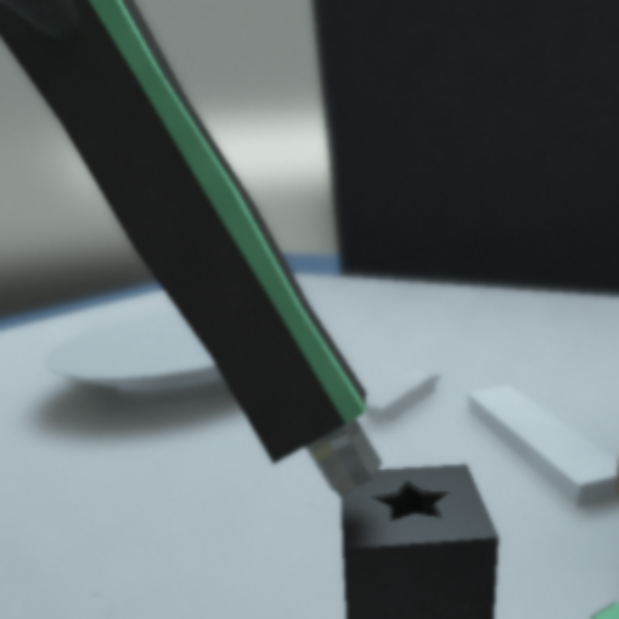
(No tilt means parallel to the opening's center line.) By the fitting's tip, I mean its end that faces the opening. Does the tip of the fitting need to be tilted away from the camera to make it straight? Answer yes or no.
yes
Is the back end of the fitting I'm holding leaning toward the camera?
No.
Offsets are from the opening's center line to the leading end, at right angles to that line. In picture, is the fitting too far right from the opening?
No
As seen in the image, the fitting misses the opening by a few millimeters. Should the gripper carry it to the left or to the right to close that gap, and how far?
To the right, 4.1 mm
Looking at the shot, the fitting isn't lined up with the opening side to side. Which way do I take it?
Right
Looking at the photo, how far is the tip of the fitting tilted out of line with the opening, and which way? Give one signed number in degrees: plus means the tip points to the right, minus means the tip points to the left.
29°
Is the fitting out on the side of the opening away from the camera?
No
